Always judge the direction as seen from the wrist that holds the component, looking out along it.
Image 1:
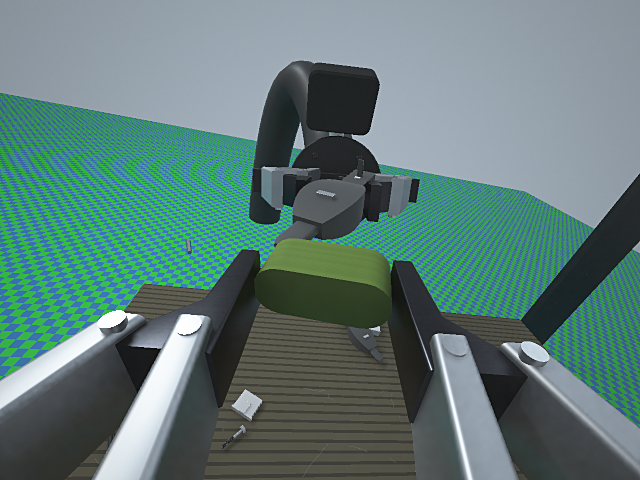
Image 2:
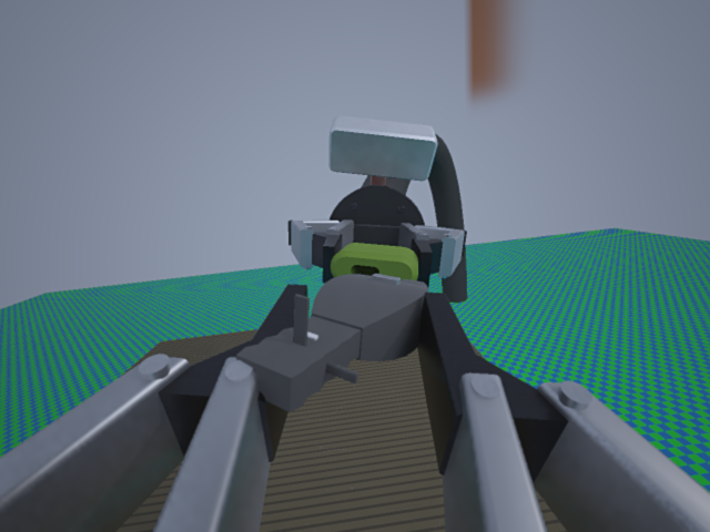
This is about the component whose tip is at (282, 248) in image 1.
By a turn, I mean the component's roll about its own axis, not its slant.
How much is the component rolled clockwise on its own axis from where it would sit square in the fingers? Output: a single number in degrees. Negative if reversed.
2
